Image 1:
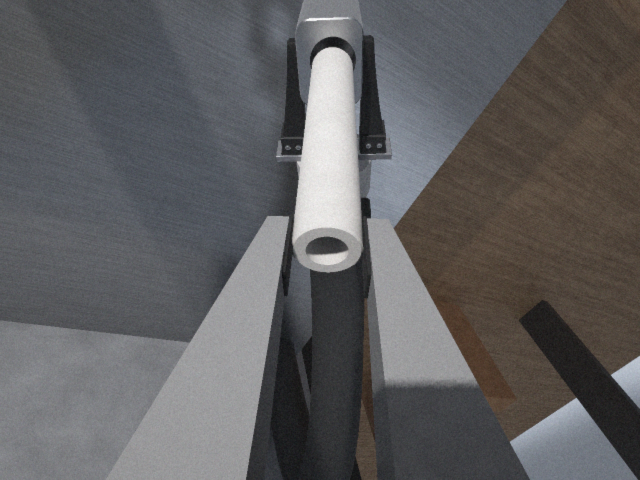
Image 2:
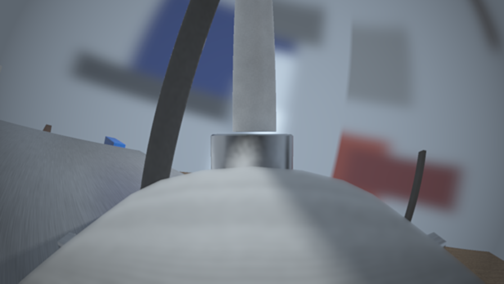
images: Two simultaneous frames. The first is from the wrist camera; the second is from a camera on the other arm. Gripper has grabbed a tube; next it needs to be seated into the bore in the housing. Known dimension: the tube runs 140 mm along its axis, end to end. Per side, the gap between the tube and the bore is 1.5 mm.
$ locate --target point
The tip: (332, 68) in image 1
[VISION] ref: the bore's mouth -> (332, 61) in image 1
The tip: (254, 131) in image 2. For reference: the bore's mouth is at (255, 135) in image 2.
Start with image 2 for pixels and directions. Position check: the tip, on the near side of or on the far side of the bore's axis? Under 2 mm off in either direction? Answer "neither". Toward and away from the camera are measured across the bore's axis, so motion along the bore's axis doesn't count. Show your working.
Image 2: tip at (254, 131), bore at (255, 135)
Image 1: tip at (332, 68), bore at (332, 61)
Let g be the gap along the axis, d the offset away from image 2's camera, and s the offset to the right in image 2
s ≈ -0.3 mm
In image 2 it looks 2.1 mm out along the axis: 1.0 g - 0.03 d = 2.1
In image 1 it looks 3.7 mm out along the axis: 0.33 g - 0.94 d - 0.03 s = 3.7
Solving: g = 2.0 mm, d = -3.2 mm
Final answer: Near side

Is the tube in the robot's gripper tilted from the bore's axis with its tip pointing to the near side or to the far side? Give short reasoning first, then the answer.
Tip at (254, 131)
50 mm back along its center line: (254, 45)
If it were straight, that would be at (254, 46)
The difference has a component of 1.7 px to the near side
At about 0.78 px/mm, that's 1.7 / 0.78 = 2.2 mm
Its rear end leans asin(2.2 / 50) = 3° that way, so its tip points to the far side
Final answer: Far side
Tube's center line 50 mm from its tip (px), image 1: (331, 112)
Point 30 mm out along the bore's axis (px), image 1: (332, 82)
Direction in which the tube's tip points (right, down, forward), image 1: [0.03, -0.73, 0.69]
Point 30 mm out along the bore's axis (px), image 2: (254, 83)
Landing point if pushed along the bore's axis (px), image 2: (254, 135)
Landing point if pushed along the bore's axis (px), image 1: (332, 67)
